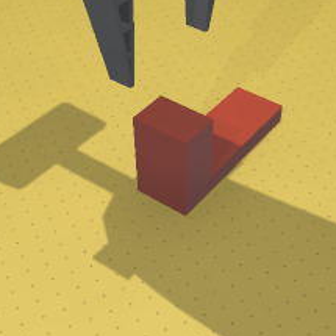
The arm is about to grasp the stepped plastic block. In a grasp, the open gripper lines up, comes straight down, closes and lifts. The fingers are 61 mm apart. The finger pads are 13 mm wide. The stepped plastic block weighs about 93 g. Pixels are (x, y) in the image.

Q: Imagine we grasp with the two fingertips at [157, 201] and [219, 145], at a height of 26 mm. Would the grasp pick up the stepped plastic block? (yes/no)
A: yes
